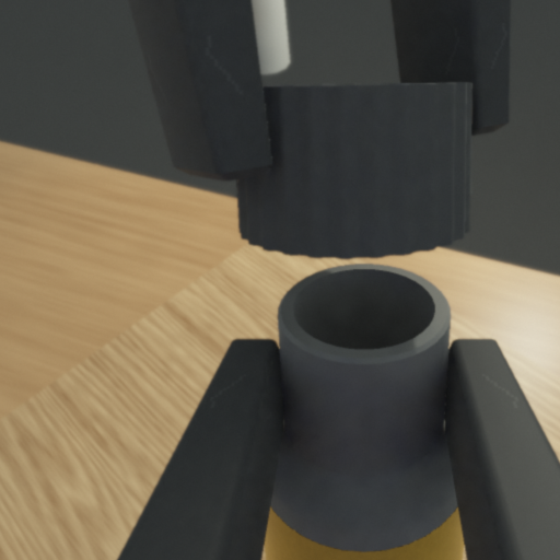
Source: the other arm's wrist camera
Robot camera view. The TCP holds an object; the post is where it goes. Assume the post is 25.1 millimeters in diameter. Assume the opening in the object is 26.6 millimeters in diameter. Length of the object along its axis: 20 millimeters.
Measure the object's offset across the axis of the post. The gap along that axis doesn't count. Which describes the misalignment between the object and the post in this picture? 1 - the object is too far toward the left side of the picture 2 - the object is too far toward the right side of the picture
1
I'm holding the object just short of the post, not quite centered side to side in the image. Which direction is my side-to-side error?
Leftward.
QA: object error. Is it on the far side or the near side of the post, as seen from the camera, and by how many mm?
Far side, 2.4 mm
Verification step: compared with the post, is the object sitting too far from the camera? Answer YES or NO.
YES
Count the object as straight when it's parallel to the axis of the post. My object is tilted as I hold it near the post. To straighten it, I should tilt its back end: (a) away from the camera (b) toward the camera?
b
